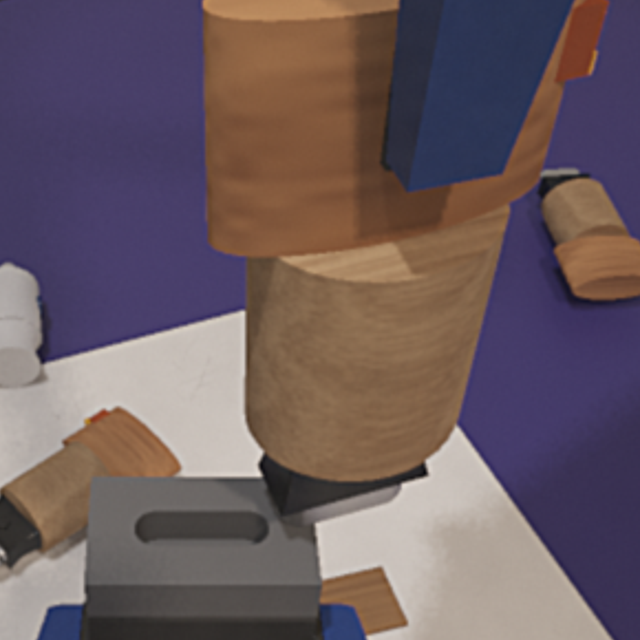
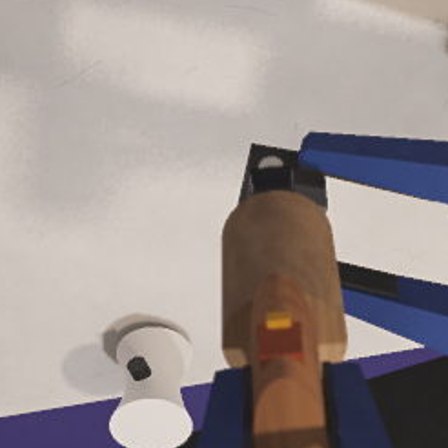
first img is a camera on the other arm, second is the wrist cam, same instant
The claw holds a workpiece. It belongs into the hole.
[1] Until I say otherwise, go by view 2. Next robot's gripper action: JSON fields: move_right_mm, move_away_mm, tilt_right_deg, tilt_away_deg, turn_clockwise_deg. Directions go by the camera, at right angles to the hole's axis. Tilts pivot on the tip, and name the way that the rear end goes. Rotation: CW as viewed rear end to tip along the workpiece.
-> {"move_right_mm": 0.3, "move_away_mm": 19.6, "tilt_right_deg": -2, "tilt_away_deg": -2, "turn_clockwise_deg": 17}
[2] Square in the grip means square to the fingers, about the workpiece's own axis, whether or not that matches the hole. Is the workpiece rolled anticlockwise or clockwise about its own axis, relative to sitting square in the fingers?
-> Anticlockwise
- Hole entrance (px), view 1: (201, 528)
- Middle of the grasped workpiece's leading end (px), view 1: (338, 500)
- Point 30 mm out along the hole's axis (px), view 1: (205, 364)
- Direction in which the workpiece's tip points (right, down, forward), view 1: [0.04, 0.64, 0.77]
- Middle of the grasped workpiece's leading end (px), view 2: (273, 187)
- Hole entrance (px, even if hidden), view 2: (275, 251)
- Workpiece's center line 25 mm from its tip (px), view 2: (278, 258)
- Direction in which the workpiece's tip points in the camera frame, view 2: [-0.02, -0.66, 0.75]
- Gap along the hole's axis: 0.6 mm
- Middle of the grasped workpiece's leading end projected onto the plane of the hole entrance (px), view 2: (273, 185)
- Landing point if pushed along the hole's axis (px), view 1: (338, 502)
